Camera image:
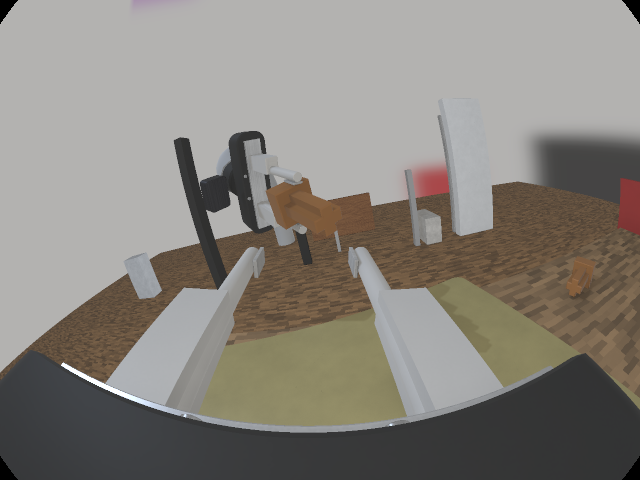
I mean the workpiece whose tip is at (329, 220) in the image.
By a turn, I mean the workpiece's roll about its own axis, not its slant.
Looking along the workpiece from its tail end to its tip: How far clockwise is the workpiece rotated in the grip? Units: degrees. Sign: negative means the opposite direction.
11
